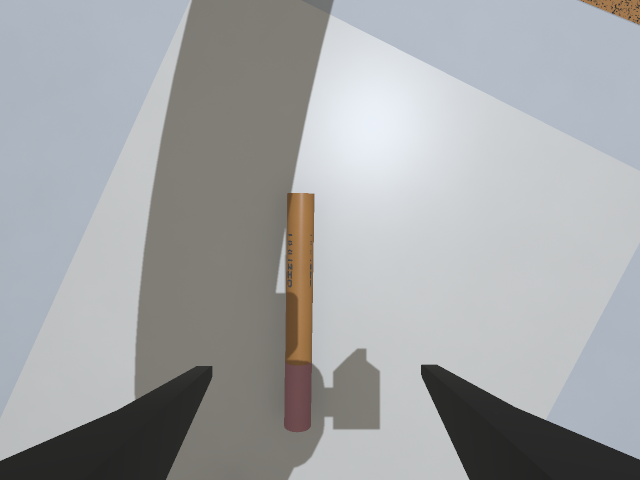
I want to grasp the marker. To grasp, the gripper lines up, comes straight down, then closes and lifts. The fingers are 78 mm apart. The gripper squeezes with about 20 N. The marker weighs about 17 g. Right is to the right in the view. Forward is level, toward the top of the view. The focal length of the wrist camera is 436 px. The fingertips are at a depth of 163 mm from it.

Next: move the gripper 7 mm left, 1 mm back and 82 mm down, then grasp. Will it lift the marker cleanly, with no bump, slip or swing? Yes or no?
No

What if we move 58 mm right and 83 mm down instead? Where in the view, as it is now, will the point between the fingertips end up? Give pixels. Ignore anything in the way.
[419, 316]

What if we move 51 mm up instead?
[317, 442]

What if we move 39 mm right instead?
[419, 370]

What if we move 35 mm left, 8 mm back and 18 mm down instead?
[232, 373]
